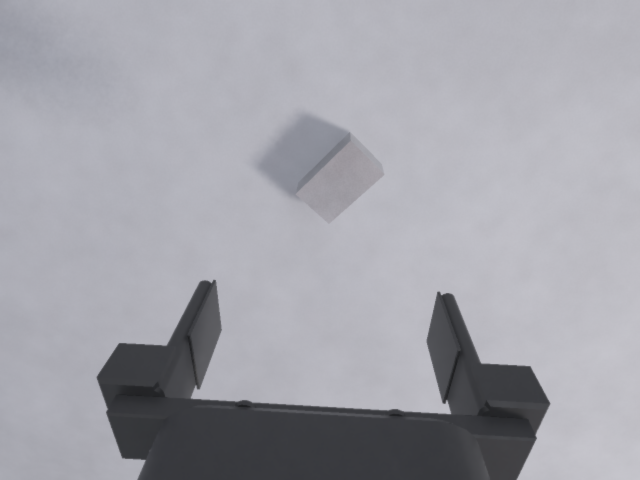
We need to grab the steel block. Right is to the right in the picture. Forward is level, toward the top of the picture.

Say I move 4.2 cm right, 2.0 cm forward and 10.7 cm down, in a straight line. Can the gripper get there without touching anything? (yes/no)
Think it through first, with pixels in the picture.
Path of the gripper's tip: [324, 311] to [406, 160]
Height above the table: 10.4 cm to -0.3 cm
After 9.6 cm, a finger hits the steel block at [322, 195].
Answer: no

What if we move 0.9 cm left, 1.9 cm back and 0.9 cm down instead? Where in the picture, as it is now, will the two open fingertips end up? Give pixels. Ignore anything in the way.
[207, 328] and [396, 339]

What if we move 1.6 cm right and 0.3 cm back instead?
[265, 312] and [476, 324]

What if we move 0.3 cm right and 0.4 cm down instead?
[230, 298] and [438, 310]

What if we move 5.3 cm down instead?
[248, 233] and [408, 241]

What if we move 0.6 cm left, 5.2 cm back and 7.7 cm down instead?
[255, 291] and [383, 298]

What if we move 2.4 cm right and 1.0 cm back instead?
[286, 329] and [493, 340]

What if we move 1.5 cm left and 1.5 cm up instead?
[161, 333] and [393, 346]

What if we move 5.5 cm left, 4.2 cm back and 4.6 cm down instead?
[145, 310] and [292, 318]
